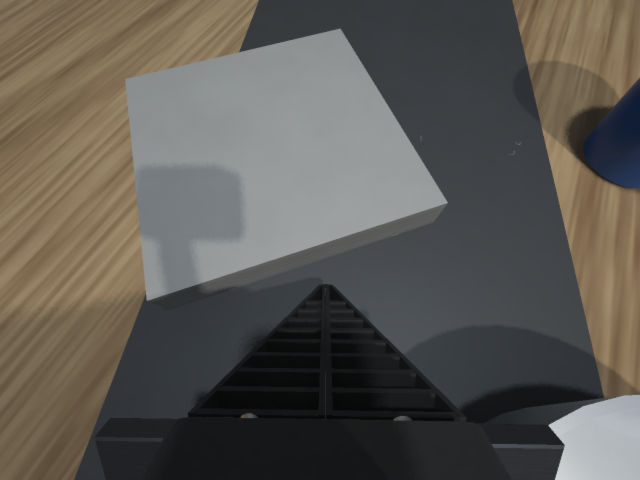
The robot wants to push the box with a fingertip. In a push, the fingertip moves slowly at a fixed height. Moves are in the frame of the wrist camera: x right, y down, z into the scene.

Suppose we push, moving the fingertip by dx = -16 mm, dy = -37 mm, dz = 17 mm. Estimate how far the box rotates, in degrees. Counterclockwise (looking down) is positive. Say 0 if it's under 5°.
0
